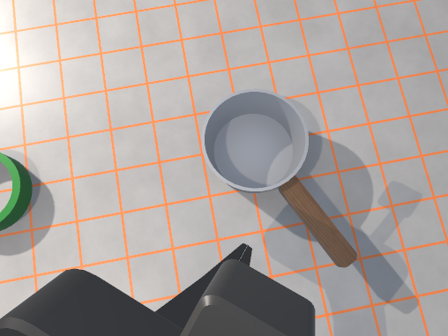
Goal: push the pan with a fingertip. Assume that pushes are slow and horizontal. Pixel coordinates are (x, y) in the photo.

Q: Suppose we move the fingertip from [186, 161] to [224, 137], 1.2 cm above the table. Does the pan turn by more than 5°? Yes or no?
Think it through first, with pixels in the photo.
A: In the photo, it goes mostly right.
The center of mass is at [258, 152].
The push's line passes above the center of mass.
Pushing right, above the center of mass, turns it clockwise.
Answer: Yes
